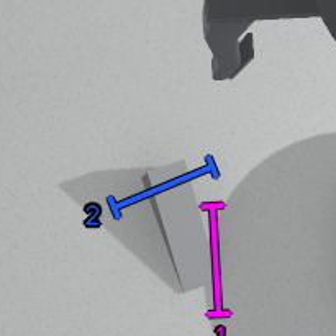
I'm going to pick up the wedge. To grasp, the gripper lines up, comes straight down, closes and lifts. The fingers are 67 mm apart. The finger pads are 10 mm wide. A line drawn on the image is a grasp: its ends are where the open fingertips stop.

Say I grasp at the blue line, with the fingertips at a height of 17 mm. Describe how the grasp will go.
It's held firmly, and lifts cleanly.
